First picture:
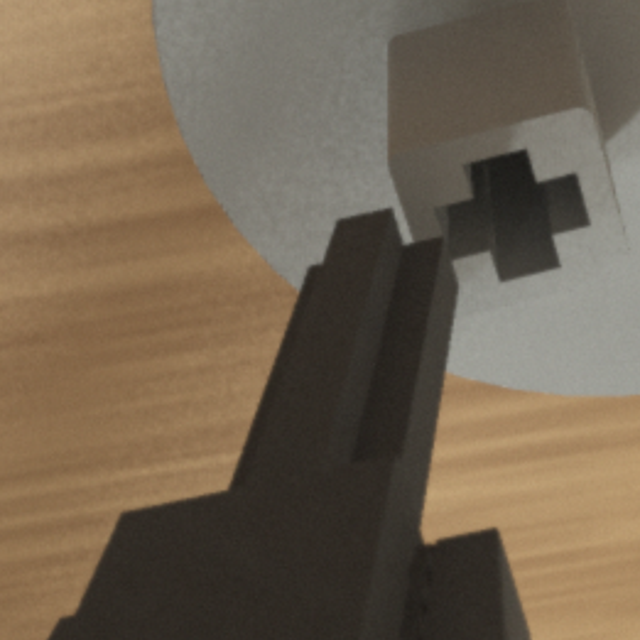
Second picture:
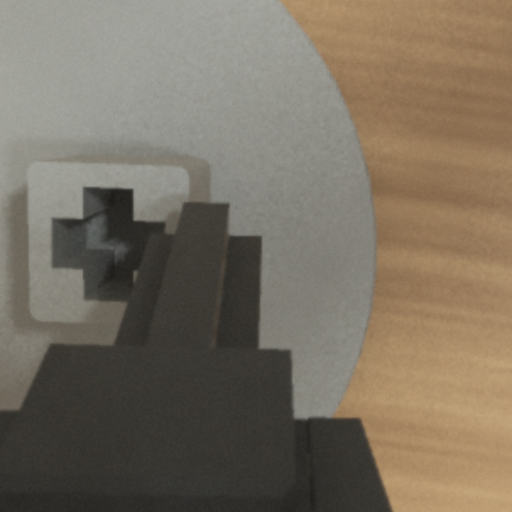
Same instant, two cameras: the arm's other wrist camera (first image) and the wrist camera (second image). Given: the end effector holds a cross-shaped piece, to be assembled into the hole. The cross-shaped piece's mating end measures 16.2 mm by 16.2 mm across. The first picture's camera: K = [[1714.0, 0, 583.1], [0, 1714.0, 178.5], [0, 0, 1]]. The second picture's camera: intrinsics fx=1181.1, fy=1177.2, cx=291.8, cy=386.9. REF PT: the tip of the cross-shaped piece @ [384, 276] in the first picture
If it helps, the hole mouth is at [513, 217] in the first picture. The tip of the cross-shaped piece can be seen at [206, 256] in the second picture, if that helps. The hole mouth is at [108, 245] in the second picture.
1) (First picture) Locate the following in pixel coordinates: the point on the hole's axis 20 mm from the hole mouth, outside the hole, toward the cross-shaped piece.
[524, 315]
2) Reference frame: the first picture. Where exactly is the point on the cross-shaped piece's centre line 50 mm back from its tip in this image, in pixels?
[323, 511]
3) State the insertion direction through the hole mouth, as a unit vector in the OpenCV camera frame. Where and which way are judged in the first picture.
[-0.10, -0.51, 0.85]
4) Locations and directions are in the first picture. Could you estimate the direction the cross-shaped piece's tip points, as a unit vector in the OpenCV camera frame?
[0.00, -0.36, 0.93]
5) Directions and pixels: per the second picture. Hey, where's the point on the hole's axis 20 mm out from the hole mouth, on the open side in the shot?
[80, 261]
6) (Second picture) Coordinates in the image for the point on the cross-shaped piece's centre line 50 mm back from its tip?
[182, 397]
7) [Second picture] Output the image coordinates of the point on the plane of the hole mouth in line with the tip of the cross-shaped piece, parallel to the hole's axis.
[210, 251]
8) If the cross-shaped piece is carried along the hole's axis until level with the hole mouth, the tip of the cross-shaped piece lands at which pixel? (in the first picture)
[384, 246]
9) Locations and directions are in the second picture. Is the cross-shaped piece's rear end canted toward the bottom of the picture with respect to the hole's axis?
yes
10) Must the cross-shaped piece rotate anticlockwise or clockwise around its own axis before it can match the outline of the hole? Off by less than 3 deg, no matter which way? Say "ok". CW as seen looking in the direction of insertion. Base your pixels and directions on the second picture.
ok
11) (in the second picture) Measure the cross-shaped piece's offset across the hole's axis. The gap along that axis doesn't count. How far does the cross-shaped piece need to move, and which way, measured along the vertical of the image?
0.9 mm toward the top
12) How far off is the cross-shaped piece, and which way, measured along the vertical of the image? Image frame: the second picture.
0.9 mm toward the bottom
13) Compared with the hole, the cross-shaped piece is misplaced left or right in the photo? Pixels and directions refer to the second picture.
Right
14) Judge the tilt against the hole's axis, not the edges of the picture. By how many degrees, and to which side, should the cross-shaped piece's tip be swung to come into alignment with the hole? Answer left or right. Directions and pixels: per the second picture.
3 degrees, right
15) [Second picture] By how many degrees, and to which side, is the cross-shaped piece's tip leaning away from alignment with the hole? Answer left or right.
3 degrees, left
